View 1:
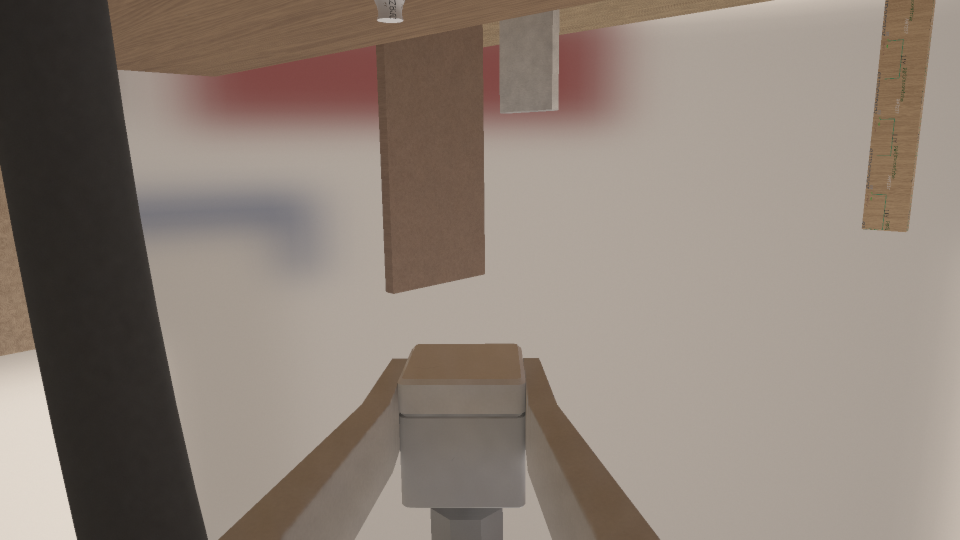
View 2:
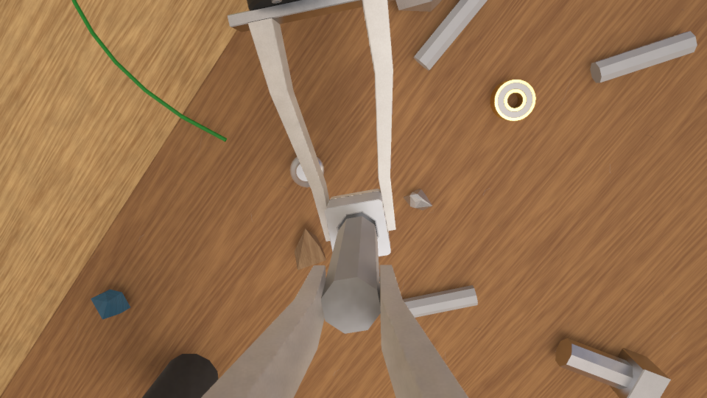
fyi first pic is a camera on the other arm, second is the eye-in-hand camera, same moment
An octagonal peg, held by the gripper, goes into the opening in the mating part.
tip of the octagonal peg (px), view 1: [467, 499]
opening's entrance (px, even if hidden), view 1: [466, 477]
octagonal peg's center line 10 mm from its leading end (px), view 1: [467, 533]
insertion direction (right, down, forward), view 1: [-0.01, -0.98, -0.18]
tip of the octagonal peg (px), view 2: [357, 235]
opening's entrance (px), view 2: [357, 231]
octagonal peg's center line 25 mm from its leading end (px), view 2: [356, 250]
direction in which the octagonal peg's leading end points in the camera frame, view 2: [0.04, -0.20, 0.98]
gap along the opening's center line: 6.5 mm
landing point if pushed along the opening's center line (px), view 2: [358, 231]
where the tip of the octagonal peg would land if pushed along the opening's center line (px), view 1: [466, 477]
